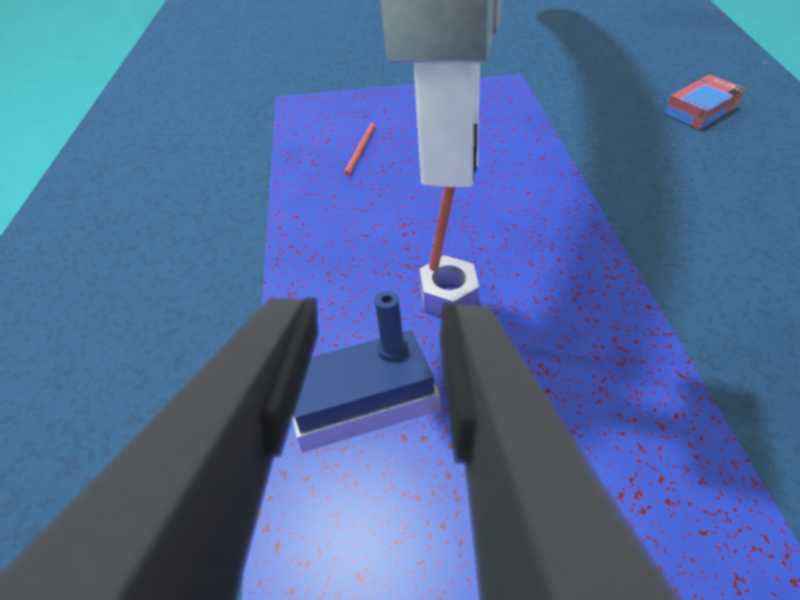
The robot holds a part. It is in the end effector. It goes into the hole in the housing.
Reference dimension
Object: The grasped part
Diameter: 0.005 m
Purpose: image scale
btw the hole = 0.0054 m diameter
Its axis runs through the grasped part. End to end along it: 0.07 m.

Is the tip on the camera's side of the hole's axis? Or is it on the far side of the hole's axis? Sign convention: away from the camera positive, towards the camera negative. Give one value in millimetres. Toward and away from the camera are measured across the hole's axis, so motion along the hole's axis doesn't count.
+19.4
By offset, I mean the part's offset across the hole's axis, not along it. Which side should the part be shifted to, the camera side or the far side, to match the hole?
The camera side, 19.4 mm.
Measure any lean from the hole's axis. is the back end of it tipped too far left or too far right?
right
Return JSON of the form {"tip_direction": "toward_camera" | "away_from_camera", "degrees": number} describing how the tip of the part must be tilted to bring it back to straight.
{"tip_direction": "toward_camera", "degrees": 7}
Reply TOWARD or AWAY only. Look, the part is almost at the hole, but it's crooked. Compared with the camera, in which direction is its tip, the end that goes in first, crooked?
AWAY
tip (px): (433, 267)
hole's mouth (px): (386, 299)
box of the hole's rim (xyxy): [381, 295, 392, 302]
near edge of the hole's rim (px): (386, 302)
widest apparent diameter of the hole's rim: 11 px
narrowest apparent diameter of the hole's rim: 7 px
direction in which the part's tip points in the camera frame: [-0.10, 0.67, 0.74]
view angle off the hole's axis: 49°
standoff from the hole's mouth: 1.1 mm
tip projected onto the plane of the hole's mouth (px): (433, 269)
